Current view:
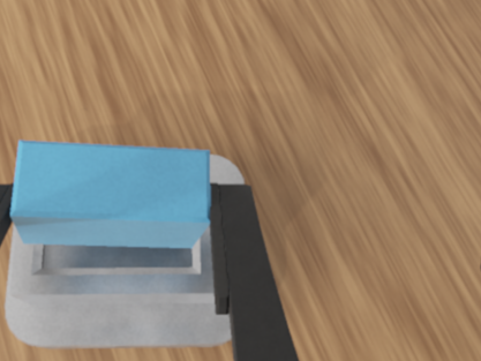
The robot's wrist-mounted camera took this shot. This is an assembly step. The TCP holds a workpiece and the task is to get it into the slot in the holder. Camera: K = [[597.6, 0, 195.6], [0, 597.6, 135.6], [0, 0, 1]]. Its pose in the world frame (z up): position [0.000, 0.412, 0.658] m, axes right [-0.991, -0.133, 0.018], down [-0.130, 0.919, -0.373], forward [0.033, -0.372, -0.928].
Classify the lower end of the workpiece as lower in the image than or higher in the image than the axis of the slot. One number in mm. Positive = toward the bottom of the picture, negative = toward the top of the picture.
-1
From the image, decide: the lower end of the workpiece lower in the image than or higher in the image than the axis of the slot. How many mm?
higher, 1 mm
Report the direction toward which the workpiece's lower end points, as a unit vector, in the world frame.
[0.14, 0.03, -0.99]
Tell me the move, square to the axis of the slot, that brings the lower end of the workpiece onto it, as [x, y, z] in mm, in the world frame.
[-0.1, 1.4, 0.0]
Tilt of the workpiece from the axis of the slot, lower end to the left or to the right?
left
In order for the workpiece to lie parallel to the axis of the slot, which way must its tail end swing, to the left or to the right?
left
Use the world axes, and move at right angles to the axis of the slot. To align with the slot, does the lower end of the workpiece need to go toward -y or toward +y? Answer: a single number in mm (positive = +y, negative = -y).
1
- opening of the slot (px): (117, 235)
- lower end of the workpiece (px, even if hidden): (110, 214)
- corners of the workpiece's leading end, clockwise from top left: (34, 183), (187, 190), (187, 245), (28, 240)
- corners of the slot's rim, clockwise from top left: (44, 205), (192, 205), (192, 265), (39, 267)
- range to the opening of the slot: 15.9 cm
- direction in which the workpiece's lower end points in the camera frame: [-0.16, 0.38, 0.91]
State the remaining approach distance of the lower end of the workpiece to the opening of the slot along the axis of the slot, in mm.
Unclear from nearly end-on: roughly 4 to 21 mm. A side view would help.
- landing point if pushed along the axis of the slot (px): (117, 229)
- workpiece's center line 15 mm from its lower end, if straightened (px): (102, 196)
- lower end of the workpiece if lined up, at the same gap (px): (110, 220)
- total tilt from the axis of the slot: 8°
